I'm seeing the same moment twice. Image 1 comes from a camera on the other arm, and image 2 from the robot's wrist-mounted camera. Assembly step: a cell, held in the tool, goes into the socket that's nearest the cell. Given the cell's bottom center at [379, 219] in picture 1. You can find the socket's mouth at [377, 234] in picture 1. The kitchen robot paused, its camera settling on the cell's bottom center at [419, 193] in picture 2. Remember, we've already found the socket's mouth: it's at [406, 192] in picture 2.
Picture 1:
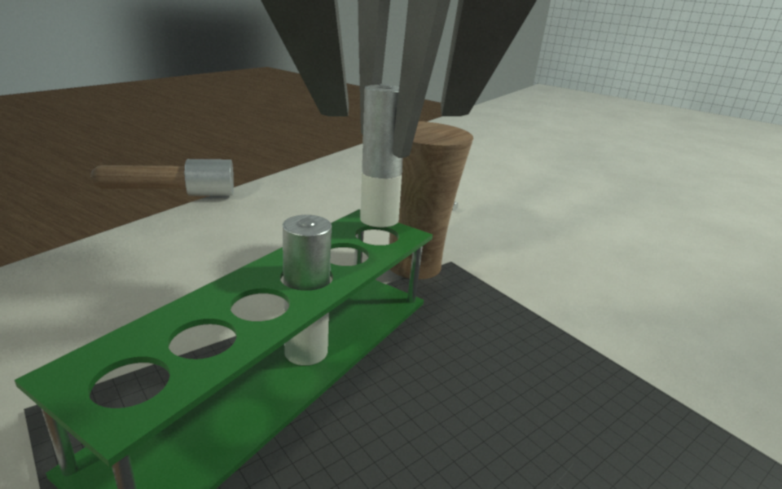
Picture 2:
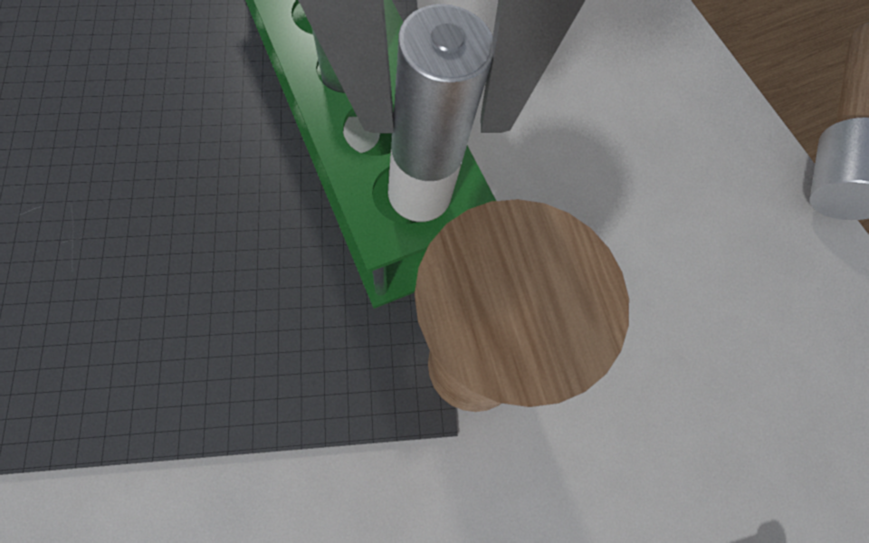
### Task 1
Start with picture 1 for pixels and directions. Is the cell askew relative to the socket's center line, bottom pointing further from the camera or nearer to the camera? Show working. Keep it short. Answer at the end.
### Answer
If it were straight, the cell would be seen about 65° from end-on
It's seen about 68° from end-on
Its top leans 68 - 65 = 3° further from the camera, so its bottom points nearer to the camera
So: Nearer
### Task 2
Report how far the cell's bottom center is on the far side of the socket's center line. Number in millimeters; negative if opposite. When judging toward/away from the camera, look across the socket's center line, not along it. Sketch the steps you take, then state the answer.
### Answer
Picture 1: bottom at [379, 219], socket at [377, 234]
Picture 2: bottom at [419, 193], socket at [406, 192]
Let g be the gap along the axis, d the offset away from picture 1's camera, and s the offset to the right in picture 1
s ≈ 0.5 mm
In picture 1 it looks 8.2 mm out along the axis: 0.9 g + 0.44 d = 8.2
In picture 2 it looks 4.4 mm across the axis (right is positive): 0.83 d - 0.55 s = 4.4
Solving: g = 6.4 mm, d = 5.6 mm
So: 5.6
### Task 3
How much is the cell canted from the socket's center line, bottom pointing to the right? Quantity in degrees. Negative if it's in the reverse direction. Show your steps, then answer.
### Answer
Bottom at [379, 219]
50 mm back along its center line: [384, 128]
If it were straight, that would be at [386, 129]
The difference has a component of 2.6 px to the left
At about 1.98 px/mm, that's 2.6 / 1.98 = 1.3 mm
Its top leans asin(1.3 / 50) = 1° that way, so its bottom points to the right
So: 1
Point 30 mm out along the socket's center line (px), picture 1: [381, 182]
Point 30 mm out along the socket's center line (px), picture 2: [408, 144]
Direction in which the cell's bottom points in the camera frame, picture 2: [-0.11, 0.34, 0.93]
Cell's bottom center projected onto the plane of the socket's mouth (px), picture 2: [419, 202]
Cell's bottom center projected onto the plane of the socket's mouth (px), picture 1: [378, 230]
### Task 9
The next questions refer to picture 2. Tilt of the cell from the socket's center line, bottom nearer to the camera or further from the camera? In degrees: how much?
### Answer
0 deg
